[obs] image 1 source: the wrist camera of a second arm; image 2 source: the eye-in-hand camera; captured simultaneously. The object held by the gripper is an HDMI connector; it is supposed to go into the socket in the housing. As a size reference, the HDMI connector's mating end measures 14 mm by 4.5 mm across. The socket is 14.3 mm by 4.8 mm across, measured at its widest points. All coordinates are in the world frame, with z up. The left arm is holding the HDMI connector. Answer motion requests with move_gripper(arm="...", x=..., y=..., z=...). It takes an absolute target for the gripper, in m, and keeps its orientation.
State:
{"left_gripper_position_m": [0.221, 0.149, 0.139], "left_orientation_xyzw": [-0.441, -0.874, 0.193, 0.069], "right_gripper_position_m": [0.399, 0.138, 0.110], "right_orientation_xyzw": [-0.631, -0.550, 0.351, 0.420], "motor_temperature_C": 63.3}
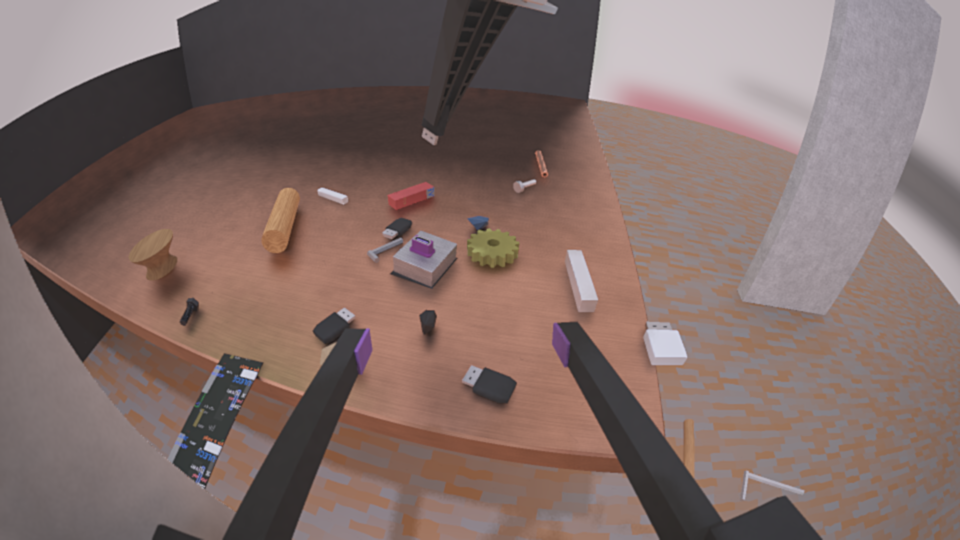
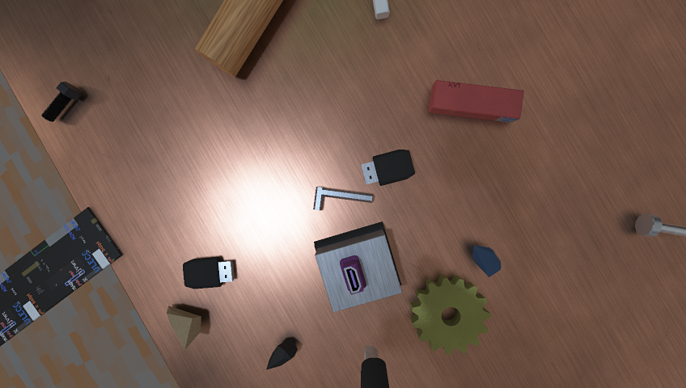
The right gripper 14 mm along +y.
move_gripper(arm="right", x=0.399, y=0.152, z=0.110)
